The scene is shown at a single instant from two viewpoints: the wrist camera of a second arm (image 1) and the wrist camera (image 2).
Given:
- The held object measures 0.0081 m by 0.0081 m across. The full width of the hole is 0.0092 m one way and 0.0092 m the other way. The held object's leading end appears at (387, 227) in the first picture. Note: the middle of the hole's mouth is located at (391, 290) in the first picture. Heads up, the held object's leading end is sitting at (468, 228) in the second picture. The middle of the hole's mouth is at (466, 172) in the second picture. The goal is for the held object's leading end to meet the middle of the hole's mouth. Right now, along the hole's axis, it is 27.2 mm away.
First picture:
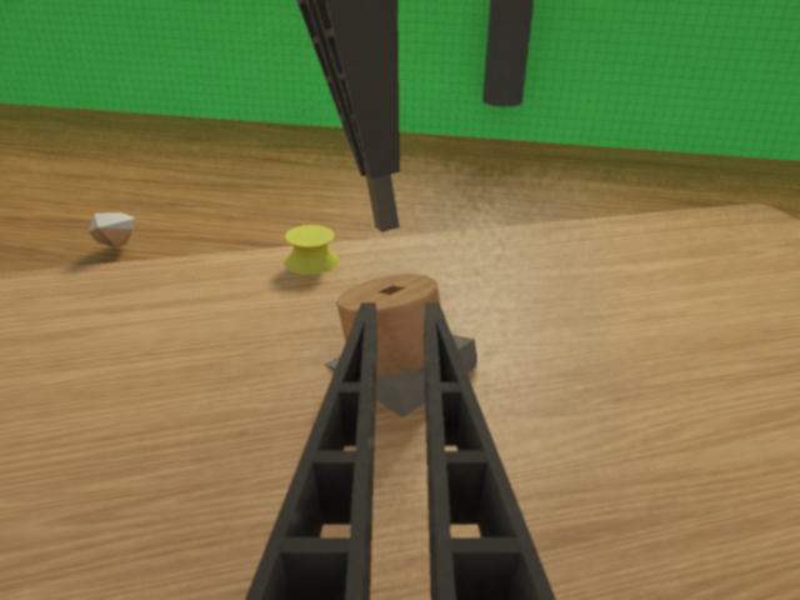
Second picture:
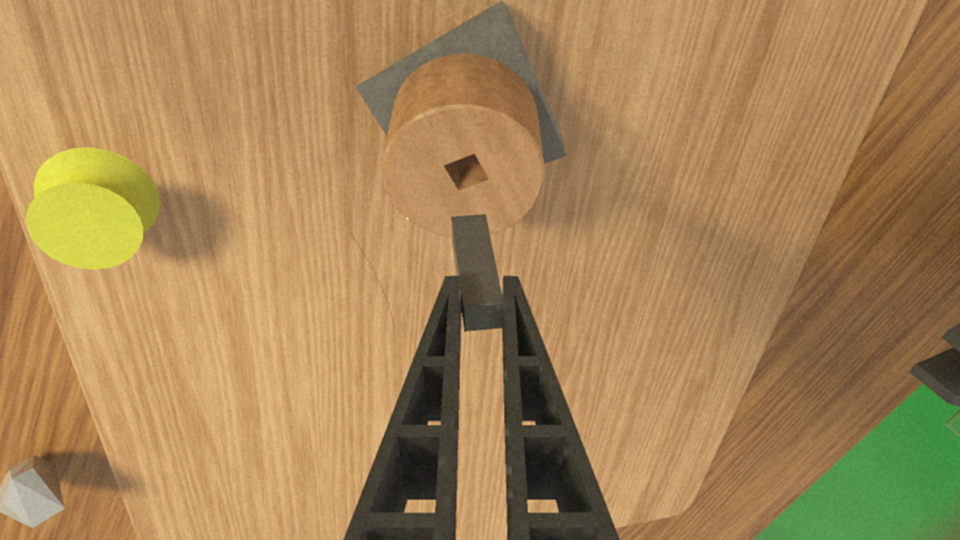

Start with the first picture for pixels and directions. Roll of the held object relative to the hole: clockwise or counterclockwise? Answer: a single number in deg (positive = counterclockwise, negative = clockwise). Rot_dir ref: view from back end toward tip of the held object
-25
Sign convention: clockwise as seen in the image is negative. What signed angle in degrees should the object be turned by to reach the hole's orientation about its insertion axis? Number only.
25
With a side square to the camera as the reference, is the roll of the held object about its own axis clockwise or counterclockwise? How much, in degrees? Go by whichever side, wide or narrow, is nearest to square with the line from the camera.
Unclear from this view: somewhere between 8 degrees counterclockwise and 38 degrees counterclockwise. I'd look again from closer, or from another side.
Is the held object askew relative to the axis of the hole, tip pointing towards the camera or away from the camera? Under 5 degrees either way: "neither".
away
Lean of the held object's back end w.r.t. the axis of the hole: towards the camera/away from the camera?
towards
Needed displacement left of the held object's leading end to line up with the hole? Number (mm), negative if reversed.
3
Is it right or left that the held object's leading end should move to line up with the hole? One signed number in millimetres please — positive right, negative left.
-3
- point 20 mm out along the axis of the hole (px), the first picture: (382, 245)
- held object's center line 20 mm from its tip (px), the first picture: (379, 181)
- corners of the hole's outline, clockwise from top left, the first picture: (376, 292), (391, 285), (406, 287), (391, 295)
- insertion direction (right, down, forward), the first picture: [0.18, 0.93, 0.33]
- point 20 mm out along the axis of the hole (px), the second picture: (465, 219)
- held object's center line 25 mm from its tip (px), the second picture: (481, 306)
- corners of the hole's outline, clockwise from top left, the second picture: (443, 165), (474, 153), (488, 179), (458, 190)
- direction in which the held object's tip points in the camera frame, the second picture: [-0.12, -0.70, 0.70]
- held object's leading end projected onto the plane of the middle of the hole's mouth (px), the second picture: (470, 162)
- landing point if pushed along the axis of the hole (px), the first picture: (399, 288)
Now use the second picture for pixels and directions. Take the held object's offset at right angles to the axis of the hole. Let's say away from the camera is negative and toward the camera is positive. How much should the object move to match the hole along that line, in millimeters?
-3 mm
